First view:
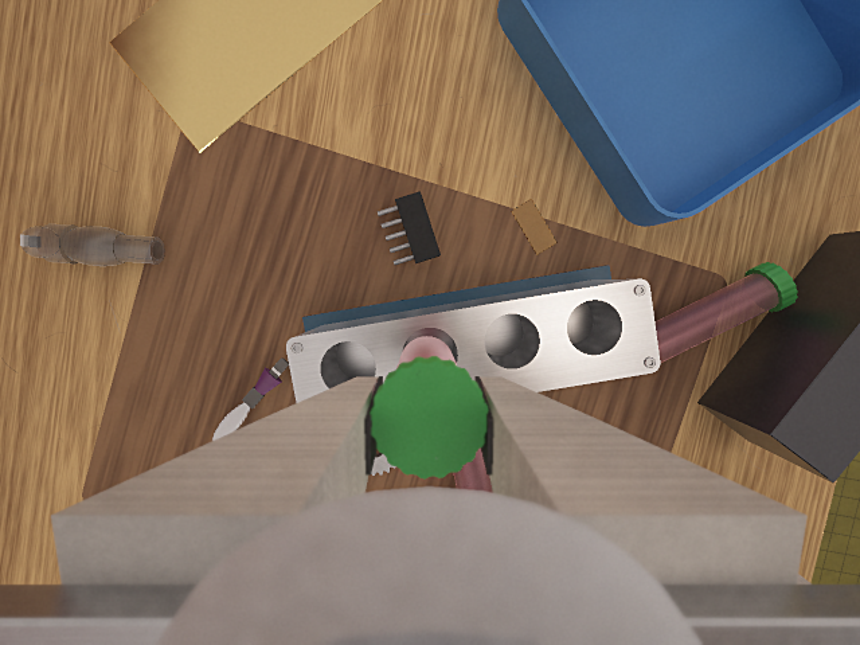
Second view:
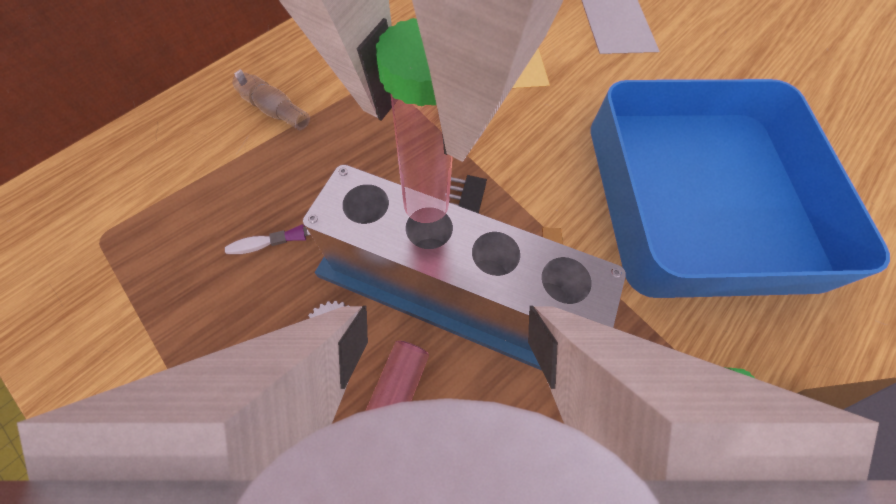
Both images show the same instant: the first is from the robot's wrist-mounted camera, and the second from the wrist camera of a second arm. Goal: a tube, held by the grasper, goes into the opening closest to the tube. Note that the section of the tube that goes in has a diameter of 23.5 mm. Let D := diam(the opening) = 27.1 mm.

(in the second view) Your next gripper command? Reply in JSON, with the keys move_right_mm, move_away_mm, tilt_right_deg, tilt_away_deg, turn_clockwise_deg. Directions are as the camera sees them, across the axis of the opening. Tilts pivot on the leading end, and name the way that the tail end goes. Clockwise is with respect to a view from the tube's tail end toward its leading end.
{"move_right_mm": 1.1, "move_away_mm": -1.2, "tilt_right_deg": -1, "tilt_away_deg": 0, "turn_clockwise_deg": 0}
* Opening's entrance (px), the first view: [430, 355]
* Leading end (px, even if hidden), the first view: [426, 362]
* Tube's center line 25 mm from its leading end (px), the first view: [427, 372]
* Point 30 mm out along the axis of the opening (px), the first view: [430, 366]
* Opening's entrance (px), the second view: [429, 227]
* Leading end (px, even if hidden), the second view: [426, 204]
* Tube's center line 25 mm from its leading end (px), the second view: [425, 175]
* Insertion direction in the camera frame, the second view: [-0.02, 0.42, 0.91]
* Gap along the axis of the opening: 23.3 mm
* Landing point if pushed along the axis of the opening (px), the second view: [427, 226]
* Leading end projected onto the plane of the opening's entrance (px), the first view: [426, 354]
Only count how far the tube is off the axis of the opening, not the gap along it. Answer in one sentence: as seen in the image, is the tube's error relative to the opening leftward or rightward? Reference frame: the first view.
Its error is leftward.
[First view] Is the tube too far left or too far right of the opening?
left
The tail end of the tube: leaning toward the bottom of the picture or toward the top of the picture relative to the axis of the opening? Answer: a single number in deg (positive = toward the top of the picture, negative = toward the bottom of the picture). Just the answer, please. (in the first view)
1
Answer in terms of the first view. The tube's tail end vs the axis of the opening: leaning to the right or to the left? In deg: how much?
0°
